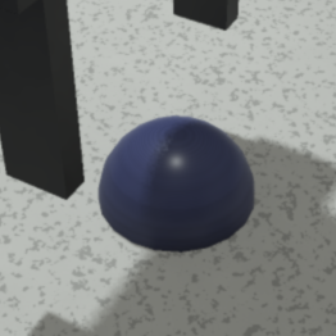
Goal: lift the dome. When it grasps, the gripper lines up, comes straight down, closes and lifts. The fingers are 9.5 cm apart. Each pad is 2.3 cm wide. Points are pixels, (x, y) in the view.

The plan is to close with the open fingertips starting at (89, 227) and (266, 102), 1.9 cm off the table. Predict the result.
It slips out of the fingers as they lift.
